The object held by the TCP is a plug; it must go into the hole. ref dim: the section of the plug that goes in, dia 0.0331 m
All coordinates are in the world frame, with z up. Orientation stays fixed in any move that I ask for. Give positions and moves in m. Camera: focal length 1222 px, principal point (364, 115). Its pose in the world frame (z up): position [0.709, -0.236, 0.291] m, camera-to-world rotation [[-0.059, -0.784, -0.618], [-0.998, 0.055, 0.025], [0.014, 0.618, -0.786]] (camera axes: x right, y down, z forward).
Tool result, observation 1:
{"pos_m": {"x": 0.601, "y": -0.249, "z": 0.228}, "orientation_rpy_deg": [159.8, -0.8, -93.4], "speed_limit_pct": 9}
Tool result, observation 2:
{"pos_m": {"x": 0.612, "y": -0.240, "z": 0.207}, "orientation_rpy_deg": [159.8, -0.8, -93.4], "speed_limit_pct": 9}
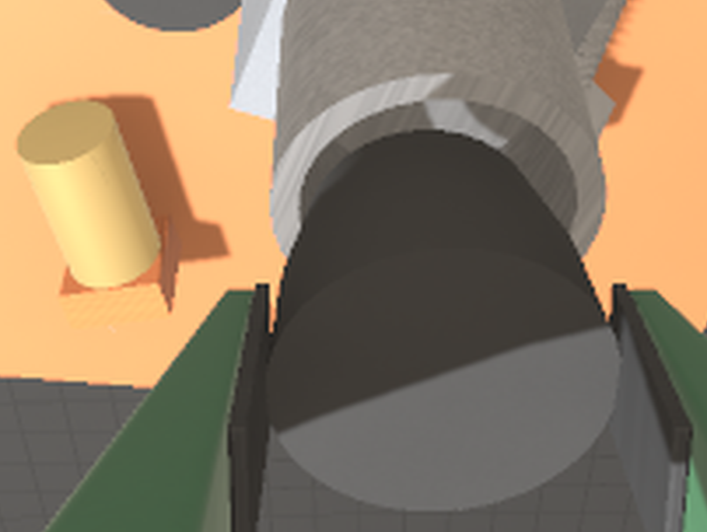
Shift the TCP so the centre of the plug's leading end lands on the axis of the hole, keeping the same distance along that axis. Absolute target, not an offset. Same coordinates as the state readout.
{"x": 0.610, "y": -0.242, "z": 0.207}
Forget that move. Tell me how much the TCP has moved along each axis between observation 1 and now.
{"x": 0.011, "y": 0.009, "z": -0.021}
